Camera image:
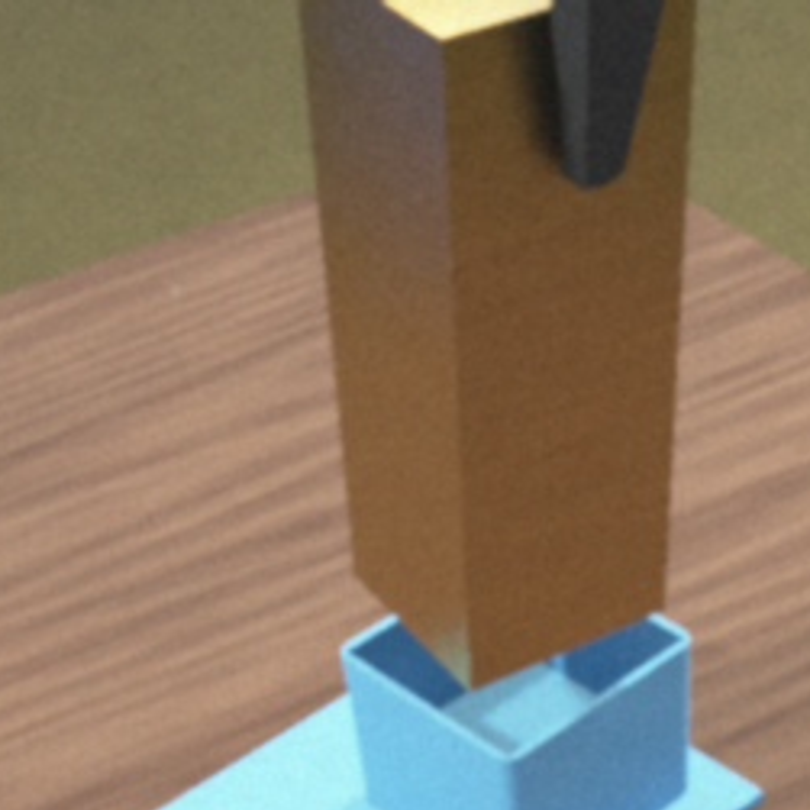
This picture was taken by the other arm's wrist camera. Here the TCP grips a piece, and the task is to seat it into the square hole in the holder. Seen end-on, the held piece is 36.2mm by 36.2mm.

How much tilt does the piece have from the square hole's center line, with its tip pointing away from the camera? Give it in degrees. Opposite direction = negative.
1

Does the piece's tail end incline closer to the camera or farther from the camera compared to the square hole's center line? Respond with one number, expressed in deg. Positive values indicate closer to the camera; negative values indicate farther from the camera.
1

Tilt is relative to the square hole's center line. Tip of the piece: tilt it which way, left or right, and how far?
3° to the right

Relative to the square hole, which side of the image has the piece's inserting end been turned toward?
Left

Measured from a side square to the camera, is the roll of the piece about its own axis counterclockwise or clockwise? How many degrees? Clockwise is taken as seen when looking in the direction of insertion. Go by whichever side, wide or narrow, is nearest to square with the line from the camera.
32 degrees counterclockwise

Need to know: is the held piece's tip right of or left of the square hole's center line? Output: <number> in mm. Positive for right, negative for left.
-0.4

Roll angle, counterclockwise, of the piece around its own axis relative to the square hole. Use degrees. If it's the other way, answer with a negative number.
-10

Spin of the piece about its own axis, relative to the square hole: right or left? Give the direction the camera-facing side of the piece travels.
Left
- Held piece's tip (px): (507, 592)
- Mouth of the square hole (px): (513, 644)
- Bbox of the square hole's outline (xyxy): [345, 545, 685, 757]
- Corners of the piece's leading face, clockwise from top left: (354, 575), (539, 502), (664, 610), (470, 692)
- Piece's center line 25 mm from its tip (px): (503, 456)
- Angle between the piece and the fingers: 0 degrees
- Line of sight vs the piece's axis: 54 degrees
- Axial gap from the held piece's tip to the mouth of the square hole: 10.6 mm
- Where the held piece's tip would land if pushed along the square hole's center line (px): (511, 645)
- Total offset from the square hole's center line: 0.4 mm
